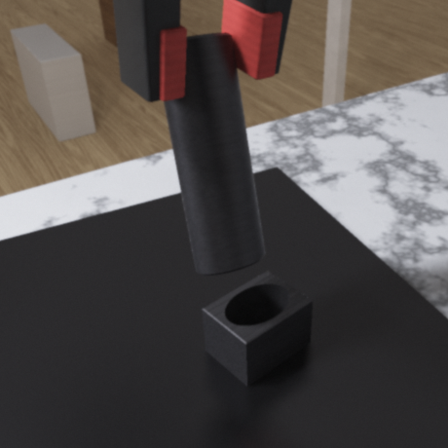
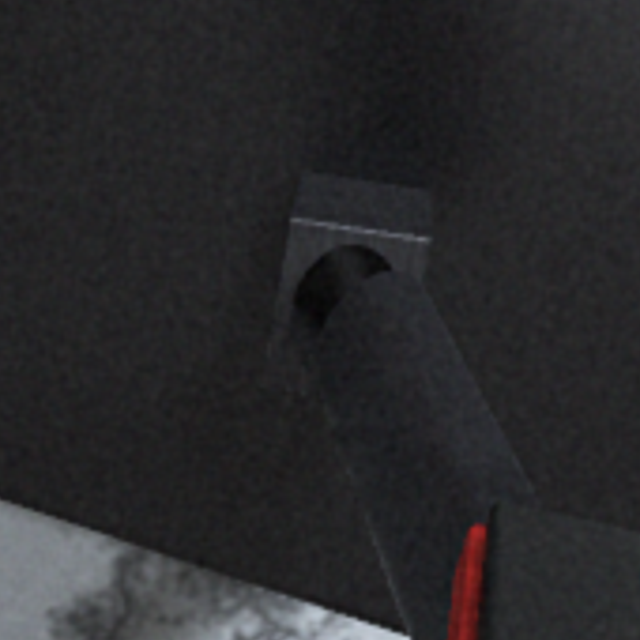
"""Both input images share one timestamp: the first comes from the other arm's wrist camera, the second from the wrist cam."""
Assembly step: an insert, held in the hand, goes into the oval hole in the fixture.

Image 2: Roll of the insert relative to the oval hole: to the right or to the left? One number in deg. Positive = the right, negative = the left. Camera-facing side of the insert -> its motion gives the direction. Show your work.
Across its leading end, its midline runs from [321, 338] to [418, 336]
Matched to the oval hole, that would run from [321, 341] to [419, 334]
So it's rolled about 3° to the right
Answer: 3
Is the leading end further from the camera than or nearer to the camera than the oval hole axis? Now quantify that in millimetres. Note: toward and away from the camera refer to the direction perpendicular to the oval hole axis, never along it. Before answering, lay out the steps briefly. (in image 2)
Image 2: leading end at [371, 337], oval hole at [345, 315]
Image 1: leading end at [231, 263], oval hole at [257, 304]
Let g be the gap along the axis, d the offset away from image 2's camera, and s the offset to the right in image 2
s ≈ 4.2 mm
In image 2 it looks 2.8 mm out along the axis: 0.48 g + 0.88 d - 0.02 s = 2.8
In image 1 it looks 12.5 mm out along the axis: 0.75 g + 0.48 d + 0.46 s = 12.5
Solving: g = 18.4 mm, d = -6.8 mm
Answer: 6.8 mm nearer
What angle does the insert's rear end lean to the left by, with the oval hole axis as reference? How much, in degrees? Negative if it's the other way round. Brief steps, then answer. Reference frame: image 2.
Leading end at [371, 337]
30 mm back along its center line: [441, 495]
If it were straight, that would be at [361, 469]
The difference has a component of 84.3 px to the right
At about 8.48 px/mm, that's 84.3 / 8.48 = 9.9 mm
Its rear end leans asin(9.9 / 30) = 19° that way, so its leading end points to the left
Answer: -19
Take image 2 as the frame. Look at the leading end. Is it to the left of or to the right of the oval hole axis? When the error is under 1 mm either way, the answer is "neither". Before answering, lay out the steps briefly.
Leading end at [371, 337], oval hole at [345, 315]
Gap along the axis ≈ 18.7 mm
Pushed straight in, it lands at [375, 276]
Its miss has a component of 26.7 px to the right
Scale that way ≈ 6.41 px/mm
Offset = 26.7 / 6.41 = 4.2 mm
Answer: Right
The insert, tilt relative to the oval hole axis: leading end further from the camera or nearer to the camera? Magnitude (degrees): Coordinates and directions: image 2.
10 degrees nearer
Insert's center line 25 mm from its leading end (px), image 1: [218, 184]
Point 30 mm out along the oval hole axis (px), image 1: [256, 229]
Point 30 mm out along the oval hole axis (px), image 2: [331, 425]
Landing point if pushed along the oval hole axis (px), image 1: [233, 308]
